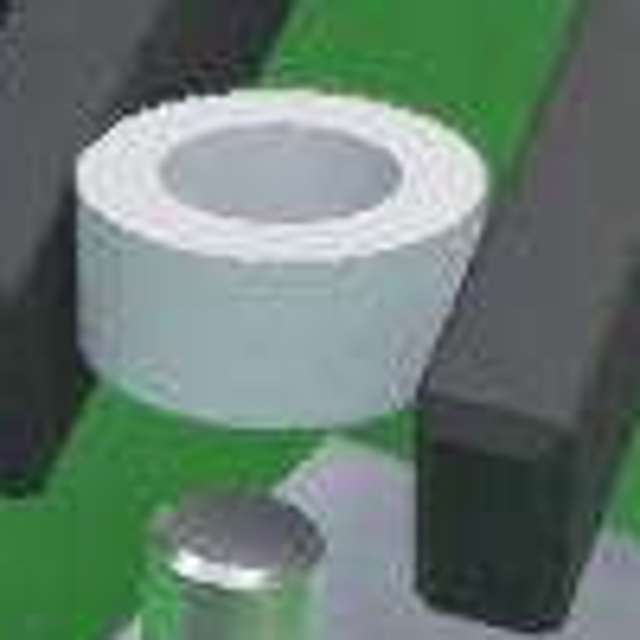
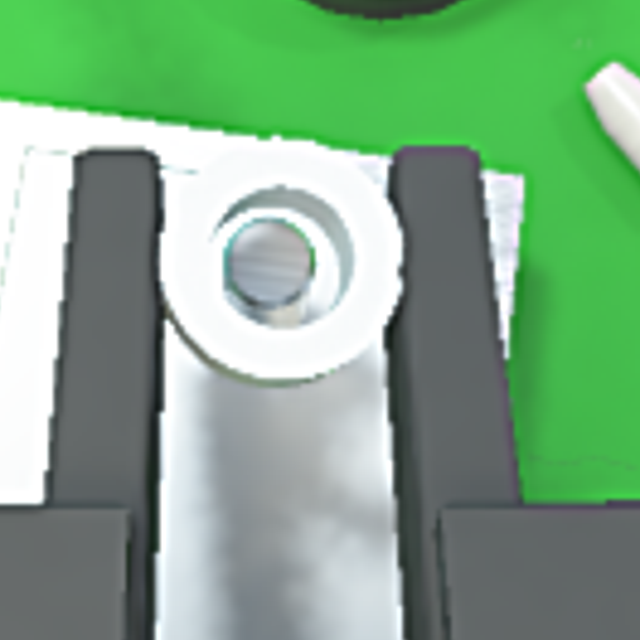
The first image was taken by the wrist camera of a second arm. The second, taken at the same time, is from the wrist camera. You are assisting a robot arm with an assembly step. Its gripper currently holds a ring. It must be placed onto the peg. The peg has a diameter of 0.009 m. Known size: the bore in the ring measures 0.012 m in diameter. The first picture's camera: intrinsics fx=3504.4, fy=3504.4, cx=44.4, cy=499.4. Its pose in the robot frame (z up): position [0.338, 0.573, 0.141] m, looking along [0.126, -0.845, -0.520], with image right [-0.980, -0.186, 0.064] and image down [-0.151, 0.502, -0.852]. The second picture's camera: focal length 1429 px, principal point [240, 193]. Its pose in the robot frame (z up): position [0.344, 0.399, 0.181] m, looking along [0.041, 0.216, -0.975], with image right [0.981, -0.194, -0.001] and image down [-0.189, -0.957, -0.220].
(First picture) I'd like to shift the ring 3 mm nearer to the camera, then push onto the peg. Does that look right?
Not yet. Swing the ring's top 4 deg to the right, pivoting on its leading end. Then make that move, and slide it straight on.
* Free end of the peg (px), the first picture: [239, 527]
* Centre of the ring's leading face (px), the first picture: [276, 338]
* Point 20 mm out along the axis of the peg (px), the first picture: [278, 172]
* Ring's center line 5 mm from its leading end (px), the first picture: [278, 247]
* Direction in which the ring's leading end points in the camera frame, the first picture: [0.01, 0.87, 0.49]
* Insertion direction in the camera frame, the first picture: [-0.06, 0.85, 0.52]
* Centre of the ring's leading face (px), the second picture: [271, 274]
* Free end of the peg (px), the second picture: [269, 261]
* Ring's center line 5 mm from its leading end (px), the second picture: [277, 265]
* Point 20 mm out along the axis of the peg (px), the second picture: [273, 218]
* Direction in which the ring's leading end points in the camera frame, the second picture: [-0.08, 0.22, 0.97]
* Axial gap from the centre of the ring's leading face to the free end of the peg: 10 mm
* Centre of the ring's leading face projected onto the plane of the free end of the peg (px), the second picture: [269, 291]
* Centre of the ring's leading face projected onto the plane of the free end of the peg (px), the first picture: [258, 501]
